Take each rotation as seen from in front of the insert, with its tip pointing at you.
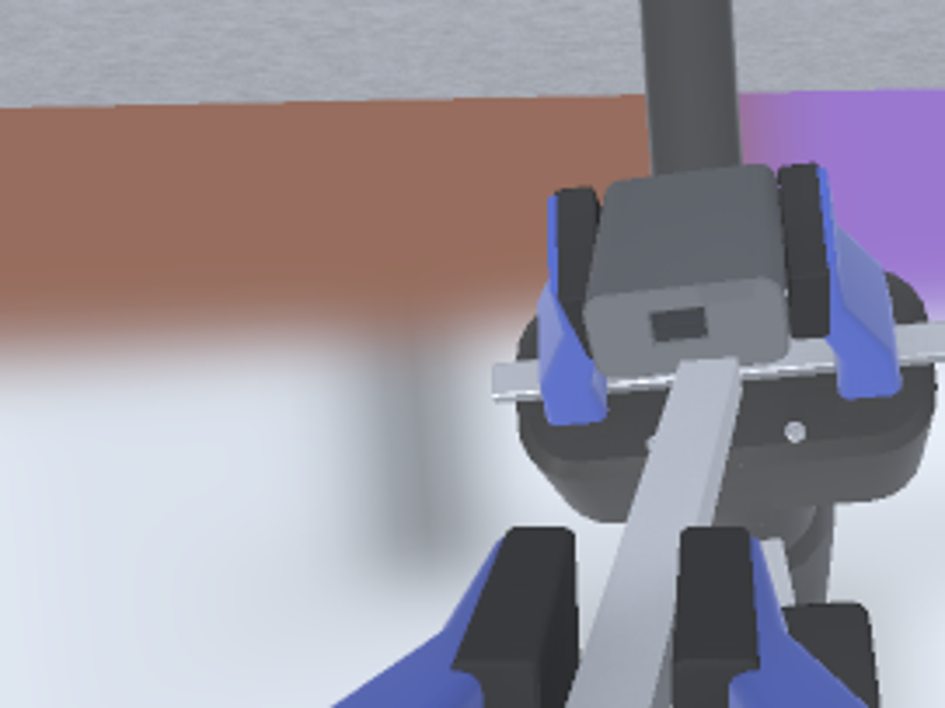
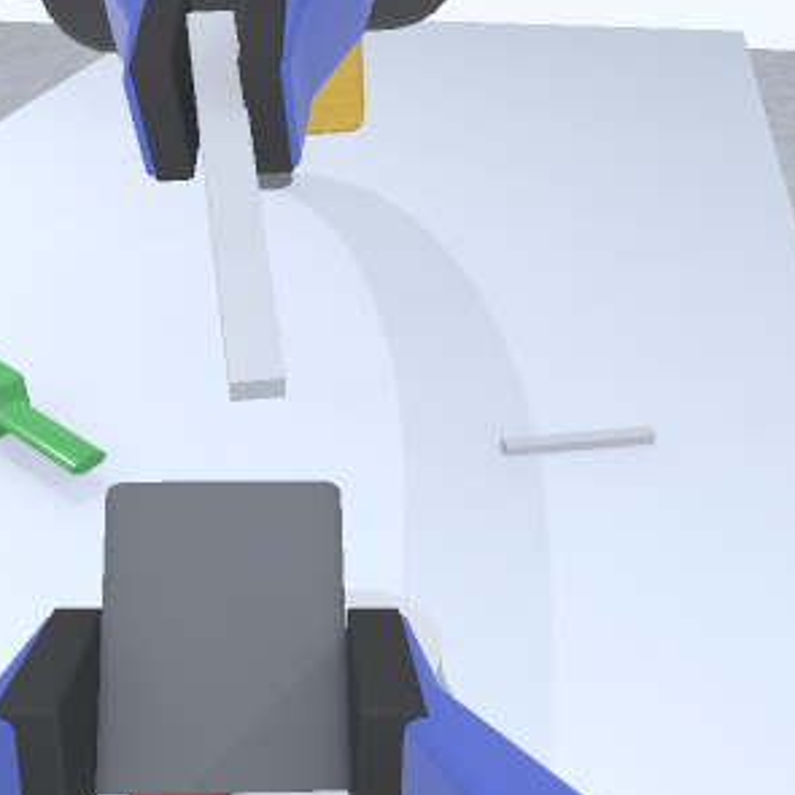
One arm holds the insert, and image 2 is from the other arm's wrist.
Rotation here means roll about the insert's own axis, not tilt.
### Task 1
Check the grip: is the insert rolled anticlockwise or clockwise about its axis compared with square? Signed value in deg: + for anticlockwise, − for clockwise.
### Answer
-8
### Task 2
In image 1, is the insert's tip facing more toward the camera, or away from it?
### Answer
Away
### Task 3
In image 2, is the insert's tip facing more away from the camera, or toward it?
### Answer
Toward
